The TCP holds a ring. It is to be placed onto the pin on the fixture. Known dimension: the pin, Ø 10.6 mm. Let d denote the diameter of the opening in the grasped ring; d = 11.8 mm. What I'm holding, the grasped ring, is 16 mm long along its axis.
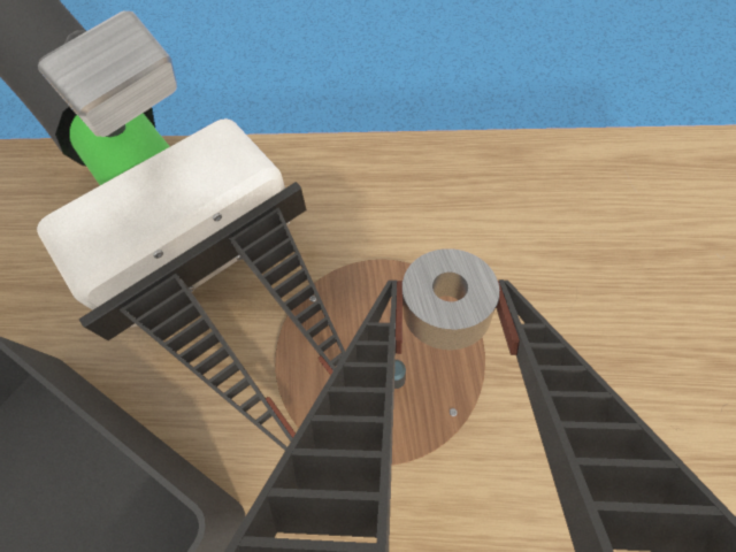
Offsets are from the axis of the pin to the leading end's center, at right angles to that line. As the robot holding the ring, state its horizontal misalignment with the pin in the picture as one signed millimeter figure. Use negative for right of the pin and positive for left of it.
-20.1 mm
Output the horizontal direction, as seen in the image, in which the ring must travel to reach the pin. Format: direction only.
left
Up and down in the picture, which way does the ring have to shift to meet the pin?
Down
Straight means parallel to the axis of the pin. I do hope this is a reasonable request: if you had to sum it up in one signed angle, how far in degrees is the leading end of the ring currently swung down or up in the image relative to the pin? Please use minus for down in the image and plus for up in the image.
-9°
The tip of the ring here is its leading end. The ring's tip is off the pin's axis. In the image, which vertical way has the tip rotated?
Down
